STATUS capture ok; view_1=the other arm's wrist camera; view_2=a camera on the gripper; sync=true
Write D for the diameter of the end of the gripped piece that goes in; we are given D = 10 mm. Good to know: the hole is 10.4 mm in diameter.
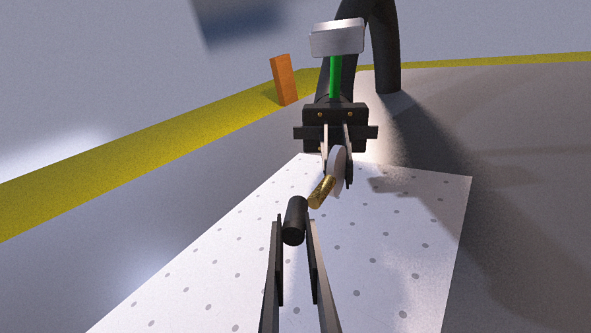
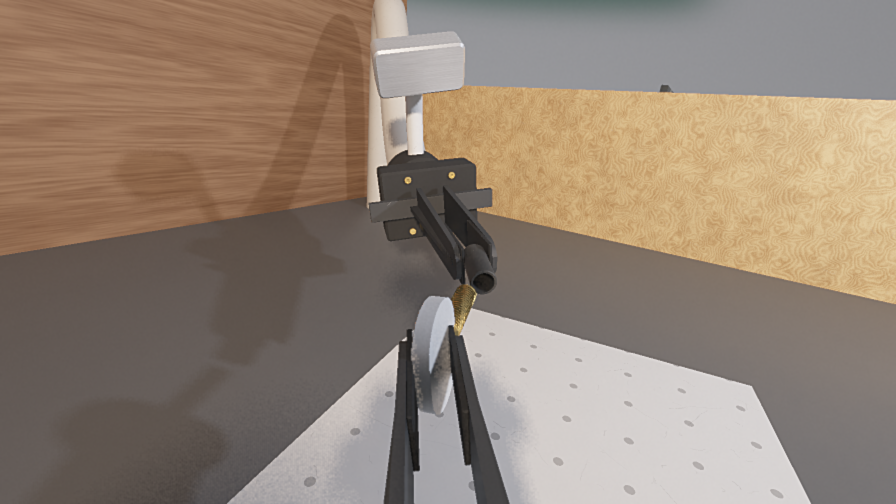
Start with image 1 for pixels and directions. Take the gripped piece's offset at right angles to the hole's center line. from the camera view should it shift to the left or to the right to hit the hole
to the left
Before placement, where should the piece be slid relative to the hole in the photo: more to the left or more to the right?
It should be slid more to the left.
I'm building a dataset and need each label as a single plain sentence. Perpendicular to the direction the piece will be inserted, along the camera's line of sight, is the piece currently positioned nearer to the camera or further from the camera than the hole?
It is positioned further from the camera.
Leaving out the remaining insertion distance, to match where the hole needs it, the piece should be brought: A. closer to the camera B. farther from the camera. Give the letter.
A
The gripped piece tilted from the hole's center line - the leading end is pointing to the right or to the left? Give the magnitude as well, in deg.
Left, 21°
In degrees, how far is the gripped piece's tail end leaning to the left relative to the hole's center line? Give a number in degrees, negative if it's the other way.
-21
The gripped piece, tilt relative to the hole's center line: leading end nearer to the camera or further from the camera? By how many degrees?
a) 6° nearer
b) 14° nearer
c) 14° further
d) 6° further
d
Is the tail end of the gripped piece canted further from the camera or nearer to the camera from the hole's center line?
Nearer
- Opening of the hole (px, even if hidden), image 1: x=298, y=203
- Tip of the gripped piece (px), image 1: x=312, y=203
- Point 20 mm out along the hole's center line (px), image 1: x=301, y=187
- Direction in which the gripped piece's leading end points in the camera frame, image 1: [-0.47, 0.43, -0.77]
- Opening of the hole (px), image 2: x=483, y=282
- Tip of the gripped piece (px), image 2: x=466, y=293
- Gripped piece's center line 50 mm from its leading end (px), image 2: x=432, y=361
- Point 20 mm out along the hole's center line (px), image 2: x=492, y=306
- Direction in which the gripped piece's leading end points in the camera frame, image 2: [0.28, -0.37, 0.88]
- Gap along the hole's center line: 4 mm
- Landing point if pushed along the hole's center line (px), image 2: x=464, y=288
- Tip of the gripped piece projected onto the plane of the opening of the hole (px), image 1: x=312, y=207
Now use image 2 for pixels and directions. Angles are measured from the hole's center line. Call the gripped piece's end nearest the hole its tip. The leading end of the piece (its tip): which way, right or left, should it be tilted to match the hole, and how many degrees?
Left, 20°
